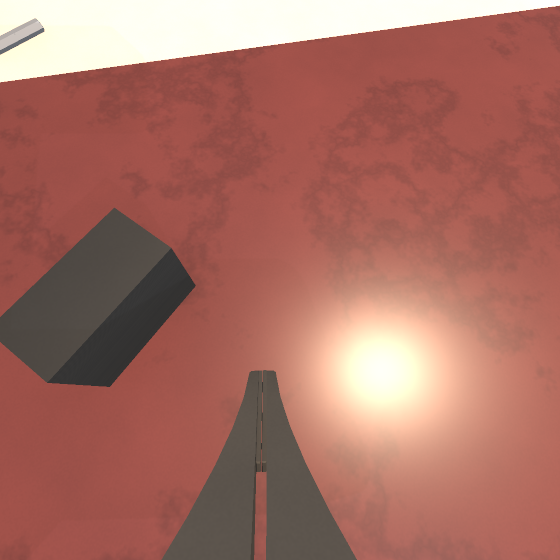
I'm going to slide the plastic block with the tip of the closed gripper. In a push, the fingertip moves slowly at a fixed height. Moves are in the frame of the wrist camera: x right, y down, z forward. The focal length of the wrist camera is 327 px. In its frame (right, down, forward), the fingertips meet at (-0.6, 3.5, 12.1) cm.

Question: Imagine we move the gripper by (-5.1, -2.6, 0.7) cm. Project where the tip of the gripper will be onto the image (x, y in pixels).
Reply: (132, 303)

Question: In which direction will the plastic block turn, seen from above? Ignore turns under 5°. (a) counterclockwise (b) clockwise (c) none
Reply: a
